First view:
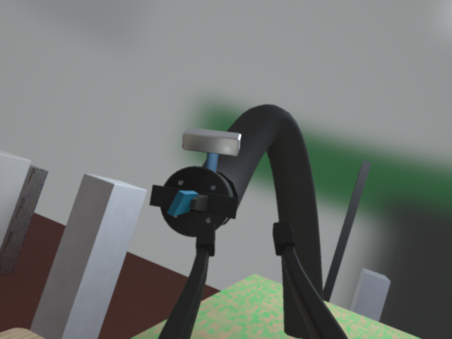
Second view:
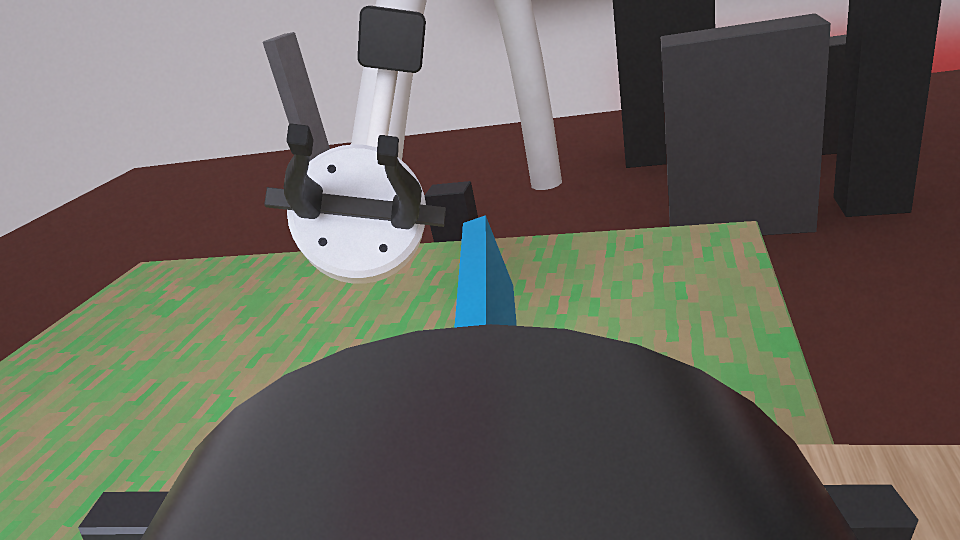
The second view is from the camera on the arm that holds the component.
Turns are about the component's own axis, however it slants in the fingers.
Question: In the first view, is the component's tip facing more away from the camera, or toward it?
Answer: toward
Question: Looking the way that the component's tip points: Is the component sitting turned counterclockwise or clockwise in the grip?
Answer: counterclockwise
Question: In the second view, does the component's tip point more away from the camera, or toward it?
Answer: away
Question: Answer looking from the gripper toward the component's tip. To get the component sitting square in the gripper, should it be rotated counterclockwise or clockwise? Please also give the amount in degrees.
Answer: clockwise, 19°
